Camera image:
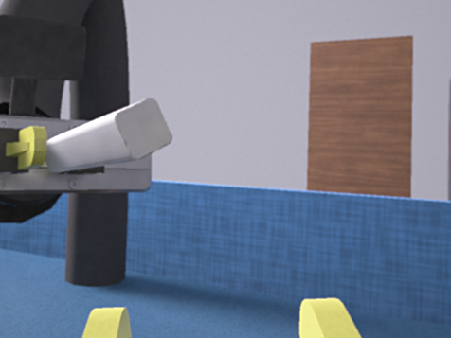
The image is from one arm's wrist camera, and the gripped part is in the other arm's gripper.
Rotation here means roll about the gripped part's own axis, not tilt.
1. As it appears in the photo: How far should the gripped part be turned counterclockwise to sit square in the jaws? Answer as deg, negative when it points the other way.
-27.3

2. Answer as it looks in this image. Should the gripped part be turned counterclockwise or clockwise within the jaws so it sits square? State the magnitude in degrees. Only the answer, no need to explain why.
clockwise, 27.3 deg

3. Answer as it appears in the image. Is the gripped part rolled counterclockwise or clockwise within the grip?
counterclockwise

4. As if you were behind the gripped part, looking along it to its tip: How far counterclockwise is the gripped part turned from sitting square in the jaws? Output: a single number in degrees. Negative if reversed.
-27.3
